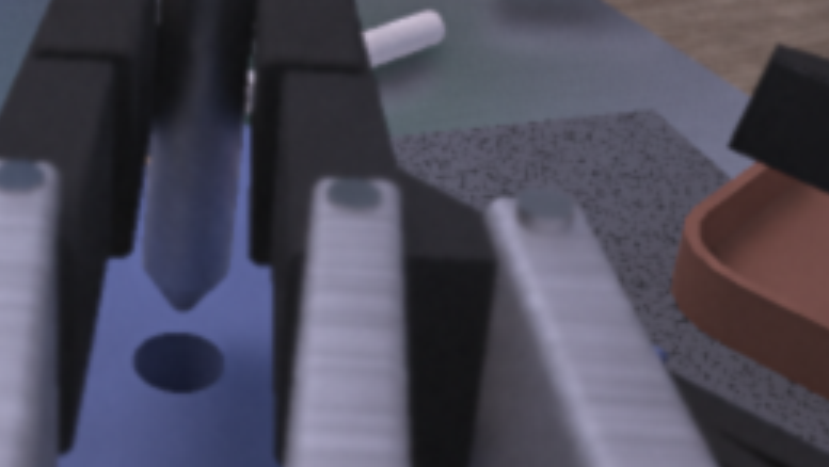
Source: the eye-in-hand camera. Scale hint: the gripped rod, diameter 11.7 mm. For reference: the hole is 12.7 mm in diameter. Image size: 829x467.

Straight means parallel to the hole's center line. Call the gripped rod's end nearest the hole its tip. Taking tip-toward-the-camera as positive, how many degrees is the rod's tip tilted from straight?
-2 degrees
